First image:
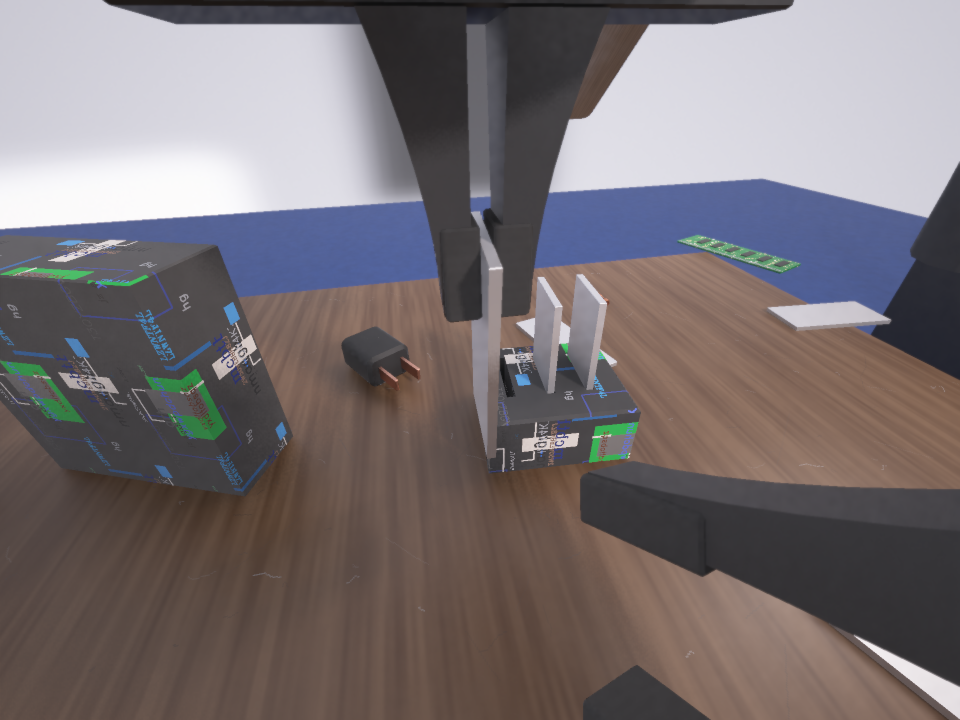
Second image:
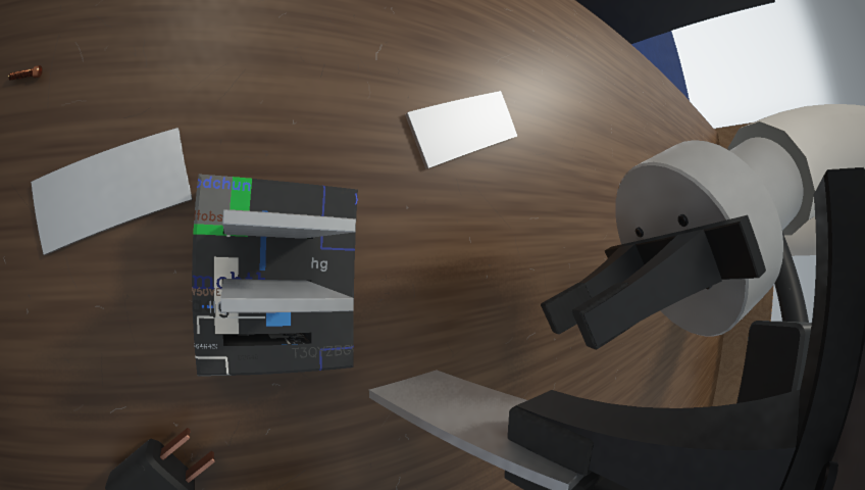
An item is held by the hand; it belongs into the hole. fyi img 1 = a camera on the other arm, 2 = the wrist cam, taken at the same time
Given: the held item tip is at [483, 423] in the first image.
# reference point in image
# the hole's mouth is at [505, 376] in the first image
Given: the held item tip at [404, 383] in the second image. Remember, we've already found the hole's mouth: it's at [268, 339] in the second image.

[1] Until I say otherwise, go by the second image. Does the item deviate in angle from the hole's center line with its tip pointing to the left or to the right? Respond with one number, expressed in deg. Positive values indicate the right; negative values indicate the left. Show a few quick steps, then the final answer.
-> Tip at [404, 383]
30 mm back along its center line: [477, 414]
If it were straight, that would be at [463, 419]
The difference has a component of 15.0 px to the right
At about 3.3 px/mm, that's 15.0 / 3.3 = 4.5 mm
Its back end leans asin(4.5 / 30) = 9° that way, so its tip points to the left
Final answer: -9

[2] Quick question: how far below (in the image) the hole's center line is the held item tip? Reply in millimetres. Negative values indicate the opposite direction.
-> 15.2

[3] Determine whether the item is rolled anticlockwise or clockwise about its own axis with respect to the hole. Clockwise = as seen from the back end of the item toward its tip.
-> Anticlockwise
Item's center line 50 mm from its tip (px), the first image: [483, 290]
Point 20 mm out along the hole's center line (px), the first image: [506, 335]
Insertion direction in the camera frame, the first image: [0.02, 0.83, 0.55]
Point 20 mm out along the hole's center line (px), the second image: [278, 359]
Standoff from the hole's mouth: 12.4 mm
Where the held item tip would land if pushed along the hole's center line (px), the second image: [387, 371]
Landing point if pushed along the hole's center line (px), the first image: [484, 450]
